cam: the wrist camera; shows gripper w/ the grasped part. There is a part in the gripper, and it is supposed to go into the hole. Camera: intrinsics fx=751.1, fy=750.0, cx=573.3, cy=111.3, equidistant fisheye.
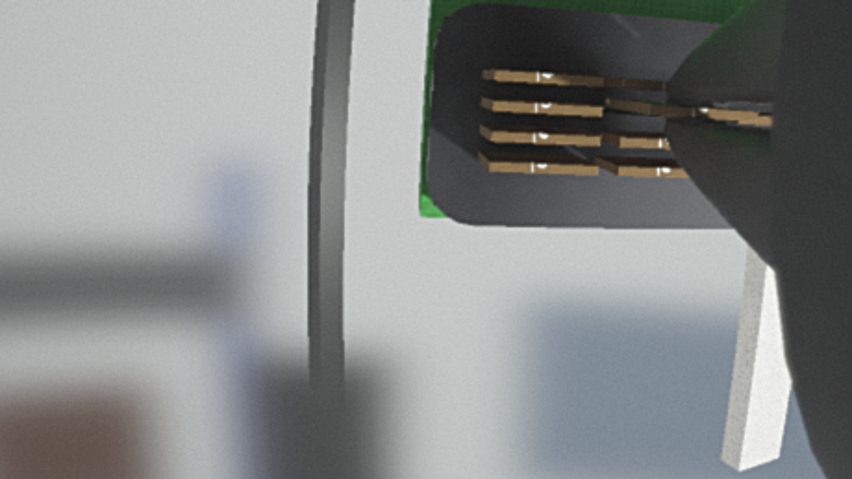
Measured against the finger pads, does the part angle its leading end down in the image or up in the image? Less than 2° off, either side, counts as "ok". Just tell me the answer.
ok
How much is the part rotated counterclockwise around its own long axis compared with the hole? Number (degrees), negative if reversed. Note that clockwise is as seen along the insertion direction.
-1
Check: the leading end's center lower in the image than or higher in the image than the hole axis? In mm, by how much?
Higher, 2 mm
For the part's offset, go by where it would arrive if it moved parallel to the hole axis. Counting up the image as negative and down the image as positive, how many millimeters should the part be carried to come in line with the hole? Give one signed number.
+2 mm
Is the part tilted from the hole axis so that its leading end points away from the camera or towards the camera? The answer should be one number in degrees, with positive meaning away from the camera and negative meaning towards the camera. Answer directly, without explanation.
0
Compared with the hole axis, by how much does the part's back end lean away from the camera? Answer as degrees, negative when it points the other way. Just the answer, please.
0
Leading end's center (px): (652,105)
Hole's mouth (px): (645,110)
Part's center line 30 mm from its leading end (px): (701,112)
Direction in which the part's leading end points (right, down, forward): [-0.23, -0.05, 0.97]
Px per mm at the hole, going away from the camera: 3.8
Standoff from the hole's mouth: 5 mm
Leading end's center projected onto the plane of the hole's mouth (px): (646,104)
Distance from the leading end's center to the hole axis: 2 mm
